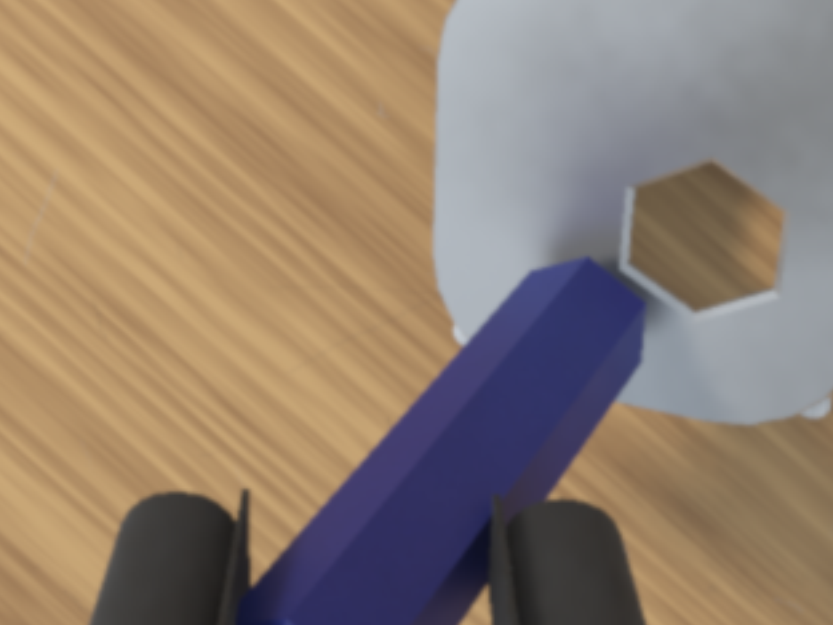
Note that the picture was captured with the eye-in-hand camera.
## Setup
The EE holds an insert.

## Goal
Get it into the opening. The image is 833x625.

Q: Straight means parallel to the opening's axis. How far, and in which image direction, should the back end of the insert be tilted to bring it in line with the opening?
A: 6.7° to the right
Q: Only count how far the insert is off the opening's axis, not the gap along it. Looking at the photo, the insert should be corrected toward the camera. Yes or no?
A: Yes
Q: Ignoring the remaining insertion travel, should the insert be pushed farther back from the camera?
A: No.
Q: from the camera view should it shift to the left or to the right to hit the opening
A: to the right
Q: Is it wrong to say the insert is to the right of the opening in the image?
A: Yes
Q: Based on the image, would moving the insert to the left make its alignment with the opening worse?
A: Yes
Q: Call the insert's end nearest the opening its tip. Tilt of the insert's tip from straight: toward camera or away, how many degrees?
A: Toward, 8.1°
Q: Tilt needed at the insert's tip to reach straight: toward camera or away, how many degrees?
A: Away, 8.1°
